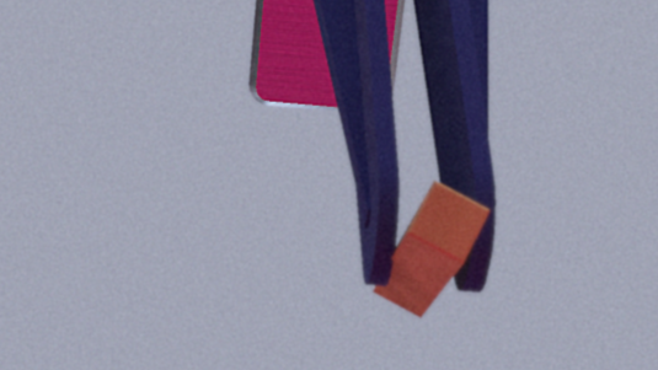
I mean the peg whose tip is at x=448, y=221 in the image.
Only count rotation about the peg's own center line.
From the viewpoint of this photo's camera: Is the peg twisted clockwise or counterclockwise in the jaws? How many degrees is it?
Clockwise, 25 degrees
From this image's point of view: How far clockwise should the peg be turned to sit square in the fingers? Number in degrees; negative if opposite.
-25
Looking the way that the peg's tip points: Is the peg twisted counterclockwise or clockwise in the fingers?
Counterclockwise
